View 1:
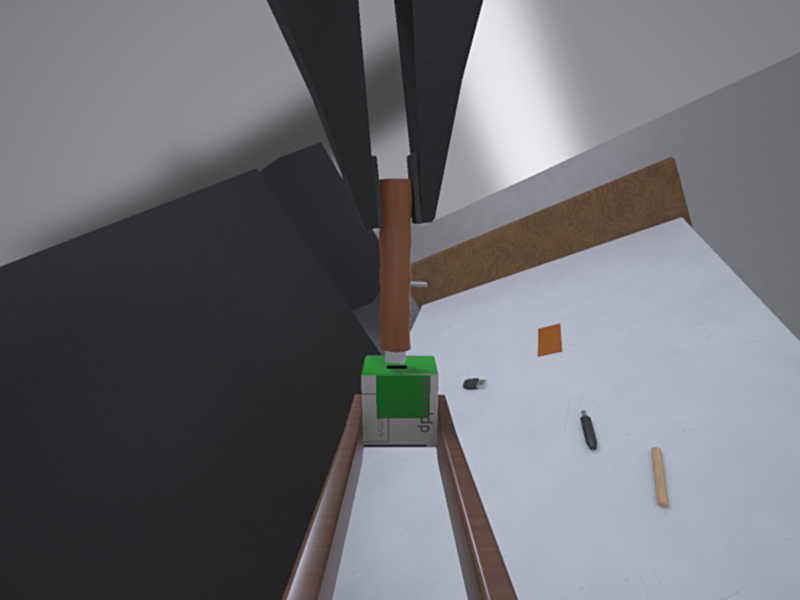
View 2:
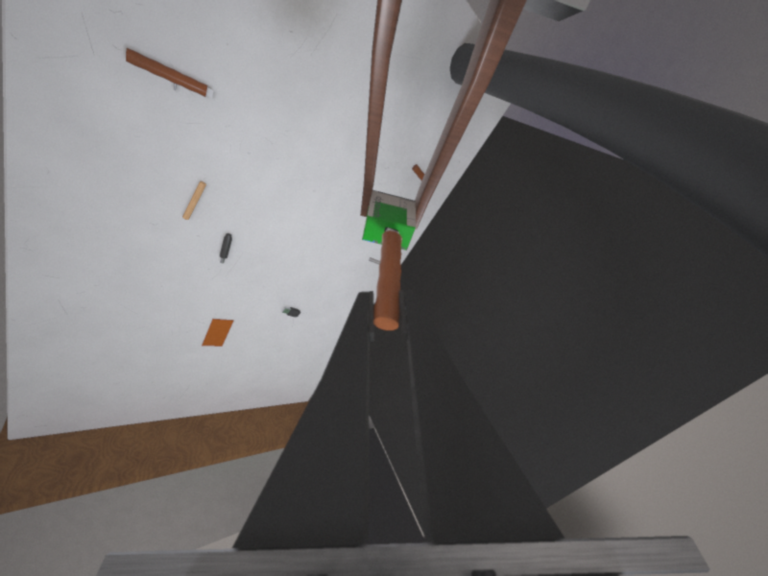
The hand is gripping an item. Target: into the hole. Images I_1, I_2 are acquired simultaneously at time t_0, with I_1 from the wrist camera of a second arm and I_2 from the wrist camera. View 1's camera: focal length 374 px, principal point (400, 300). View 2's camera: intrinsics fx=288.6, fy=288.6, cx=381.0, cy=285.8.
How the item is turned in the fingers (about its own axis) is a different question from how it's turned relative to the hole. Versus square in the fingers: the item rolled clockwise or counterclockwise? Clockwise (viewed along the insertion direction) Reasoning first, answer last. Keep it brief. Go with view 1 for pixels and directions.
Across its tip, its midline runs from (386, 360) to (405, 362)
Square in the fingers, that would run from (386, 362) to (405, 360)
So it's rolled about 25° clockwise
=> clockwise
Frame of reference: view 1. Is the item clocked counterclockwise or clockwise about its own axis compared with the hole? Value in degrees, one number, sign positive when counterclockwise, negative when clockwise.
-10
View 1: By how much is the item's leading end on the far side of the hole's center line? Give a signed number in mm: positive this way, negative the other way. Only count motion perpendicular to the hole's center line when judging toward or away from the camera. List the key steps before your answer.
View 1: tip at (395, 361), hole at (397, 367)
View 2: tip at (392, 231), hole at (391, 230)
Let g be the gap along the axis, d the offset away from view 1's camera, and s the offset to the right in view 1
s ≈ -0.5 mm
In view 1 it looks 2.1 mm out along the axis: 0.91 g + 0.42 d = 2.1
In view 2 it looks 0.5 mm out along the axis: 0.57 g + 0.81 d - 0.15 s = 0.5
Solving: g = 3.1 mm, d = -1.6 mm
=> -1.6
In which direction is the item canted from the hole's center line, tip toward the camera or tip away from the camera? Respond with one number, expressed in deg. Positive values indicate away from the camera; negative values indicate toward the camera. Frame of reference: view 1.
0
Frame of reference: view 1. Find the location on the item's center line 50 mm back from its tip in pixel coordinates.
(395, 229)
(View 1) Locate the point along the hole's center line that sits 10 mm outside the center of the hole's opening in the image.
(396, 342)
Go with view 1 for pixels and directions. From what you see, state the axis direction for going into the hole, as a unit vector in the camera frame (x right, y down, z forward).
[0.00, 0.97, 0.25]
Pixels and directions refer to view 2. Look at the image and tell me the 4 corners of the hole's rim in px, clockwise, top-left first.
(385, 227), (398, 230), (396, 234), (384, 231)
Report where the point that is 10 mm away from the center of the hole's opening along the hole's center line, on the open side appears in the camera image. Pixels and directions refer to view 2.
(390, 241)
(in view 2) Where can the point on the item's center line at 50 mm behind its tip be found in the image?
(388, 294)
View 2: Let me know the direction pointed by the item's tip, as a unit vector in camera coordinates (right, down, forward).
[0.07, -0.71, 0.70]
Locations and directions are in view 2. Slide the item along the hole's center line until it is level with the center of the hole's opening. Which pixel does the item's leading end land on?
(392, 228)
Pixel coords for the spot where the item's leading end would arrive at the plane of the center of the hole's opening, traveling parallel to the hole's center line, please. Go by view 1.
(395, 368)
